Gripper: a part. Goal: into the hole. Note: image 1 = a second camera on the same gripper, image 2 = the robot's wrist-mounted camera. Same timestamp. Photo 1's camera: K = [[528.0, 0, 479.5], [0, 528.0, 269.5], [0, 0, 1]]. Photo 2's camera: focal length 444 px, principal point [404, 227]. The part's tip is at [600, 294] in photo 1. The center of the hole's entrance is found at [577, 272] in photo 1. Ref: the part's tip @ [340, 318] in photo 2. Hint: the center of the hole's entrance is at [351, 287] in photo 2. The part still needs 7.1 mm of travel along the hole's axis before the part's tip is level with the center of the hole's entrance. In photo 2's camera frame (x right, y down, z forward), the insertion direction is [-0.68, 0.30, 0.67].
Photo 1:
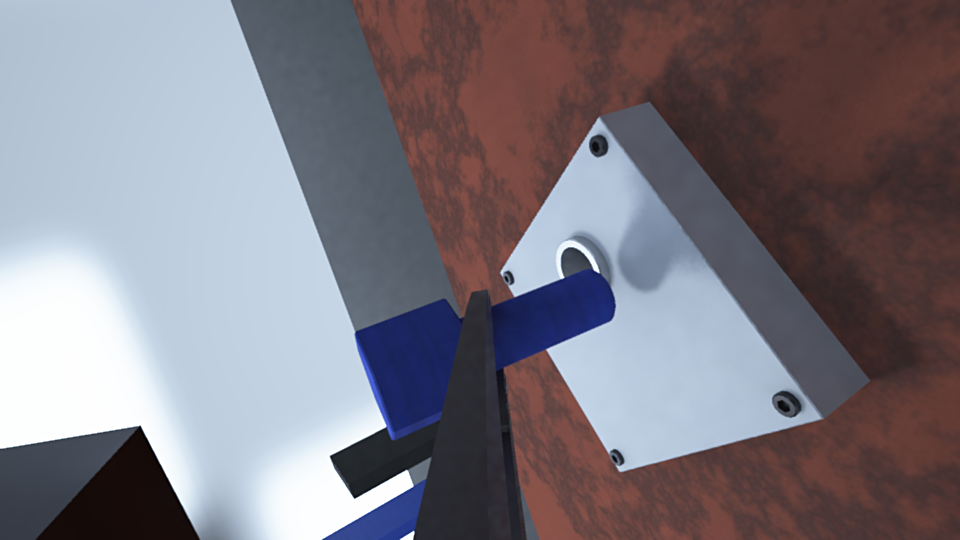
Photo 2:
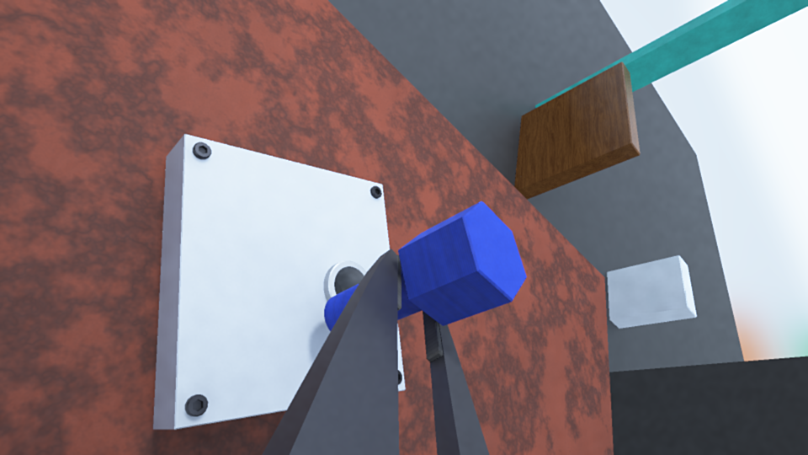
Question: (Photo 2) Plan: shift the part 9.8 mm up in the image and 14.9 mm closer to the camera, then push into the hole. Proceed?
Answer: No. That move goes the wrong way. Tilt the part's rear end 6° down in the image and 6° closer to the camera, pivoting on its tip. Shift the part 9.8 mm up in the image and 14.9 mm farther from the camera. Then guide it straight in.
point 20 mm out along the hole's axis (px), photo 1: [527, 294]
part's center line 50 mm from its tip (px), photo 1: [439, 360]
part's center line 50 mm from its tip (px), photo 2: [447, 270]
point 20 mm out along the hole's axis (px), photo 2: [384, 275]
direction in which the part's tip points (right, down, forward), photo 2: [-0.72, 0.40, 0.57]
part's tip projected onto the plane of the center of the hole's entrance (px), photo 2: [329, 321]
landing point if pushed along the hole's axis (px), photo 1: [618, 285]

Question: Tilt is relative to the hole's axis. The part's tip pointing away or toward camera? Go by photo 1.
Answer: toward

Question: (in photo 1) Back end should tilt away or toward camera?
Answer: toward

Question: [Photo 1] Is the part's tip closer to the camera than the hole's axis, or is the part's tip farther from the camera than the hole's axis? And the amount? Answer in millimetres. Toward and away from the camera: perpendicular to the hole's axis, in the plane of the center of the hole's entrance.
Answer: closer, 15.5 mm

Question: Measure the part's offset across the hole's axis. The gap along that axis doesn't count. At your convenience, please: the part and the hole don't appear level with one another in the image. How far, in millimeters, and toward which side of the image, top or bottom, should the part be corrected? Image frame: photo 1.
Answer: Toward the top, 8.9 mm
